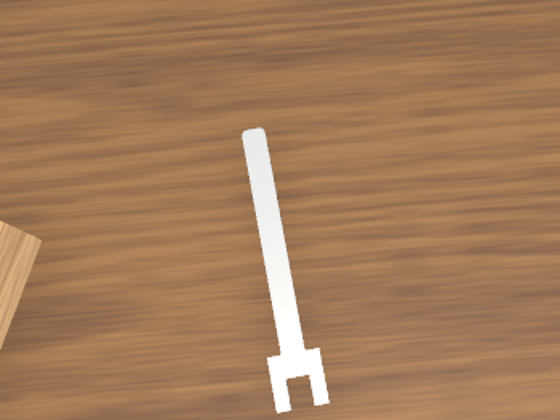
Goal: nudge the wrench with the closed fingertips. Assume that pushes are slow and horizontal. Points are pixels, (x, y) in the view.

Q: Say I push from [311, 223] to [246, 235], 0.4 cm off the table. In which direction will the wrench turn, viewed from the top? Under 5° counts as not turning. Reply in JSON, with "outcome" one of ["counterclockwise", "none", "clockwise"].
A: {"outcome": "counterclockwise"}
